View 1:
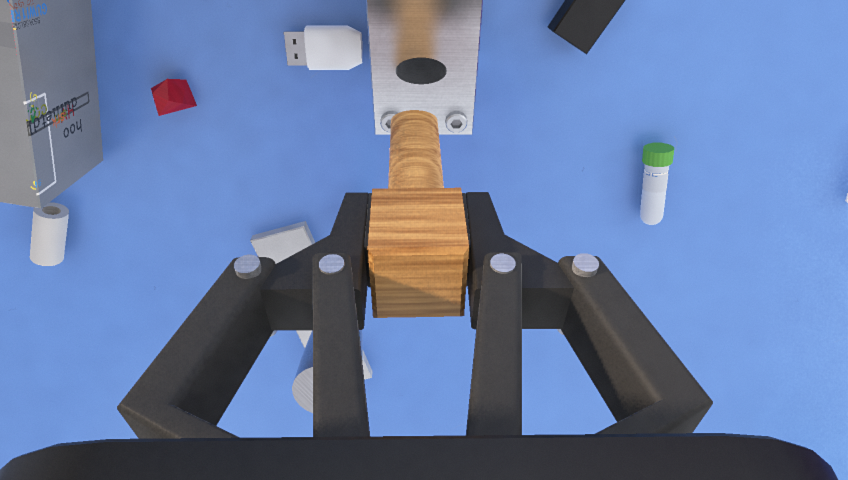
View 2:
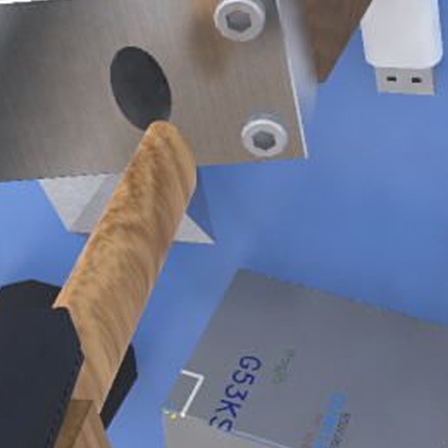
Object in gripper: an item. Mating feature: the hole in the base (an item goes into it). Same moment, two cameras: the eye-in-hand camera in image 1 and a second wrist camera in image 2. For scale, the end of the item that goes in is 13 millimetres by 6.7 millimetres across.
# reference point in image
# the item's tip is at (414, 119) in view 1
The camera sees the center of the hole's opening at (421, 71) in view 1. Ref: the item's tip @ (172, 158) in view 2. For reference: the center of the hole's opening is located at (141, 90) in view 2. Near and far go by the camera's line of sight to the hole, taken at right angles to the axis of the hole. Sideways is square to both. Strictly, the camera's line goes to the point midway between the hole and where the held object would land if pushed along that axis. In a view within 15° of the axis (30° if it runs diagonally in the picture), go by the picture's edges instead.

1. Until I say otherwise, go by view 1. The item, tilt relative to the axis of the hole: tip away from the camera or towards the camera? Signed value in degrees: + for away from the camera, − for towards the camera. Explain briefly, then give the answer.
If it were straight, the item would be seen about 33° from end-on
It's seen about 28° from end-on
Its rear end leans 33 - 28 = 5° towards the camera, so its tip points away from the camera
Answer: 5

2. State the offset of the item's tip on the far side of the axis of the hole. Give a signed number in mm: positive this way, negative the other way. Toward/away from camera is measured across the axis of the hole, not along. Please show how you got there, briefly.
View 1: tip at (414, 119), hole at (421, 71)
View 2: tip at (172, 158), hole at (141, 90)
Let g be the gap along the axis, d the offset away from view 1's camera, and s the offset to the right in view 1
s ≈ -2.0 mm
In view 1 it looks 13.0 mm out along the axis: 0.48 g + 0.88 d + 0.01 s = 13.0
In view 2 it looks 6.9 mm out along the axis: 0.59 g - 0.42 d - 0.69 s = 6.9
Solving: g = 14.3 mm, d = 7.0 mm
Answer: 7.0

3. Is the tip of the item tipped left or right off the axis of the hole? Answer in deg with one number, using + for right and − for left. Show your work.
Tip at (414, 119)
50 mm back along its center line: (417, 232)
If it were straight, that would be at (413, 248)
The difference has a component of 3.6 px right
At about 4.71 px/mm, that's 3.6 / 4.71 = 0.8 mm
Its rear end leans asin(0.8 / 50) = 1° that way, so its tip points left
Answer: -1

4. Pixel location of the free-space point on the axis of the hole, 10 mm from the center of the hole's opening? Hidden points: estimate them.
(421, 89)

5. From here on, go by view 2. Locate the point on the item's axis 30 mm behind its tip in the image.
(91, 328)

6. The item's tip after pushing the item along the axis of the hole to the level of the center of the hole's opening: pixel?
(191, 97)

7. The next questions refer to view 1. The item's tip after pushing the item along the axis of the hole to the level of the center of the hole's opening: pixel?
(414, 92)
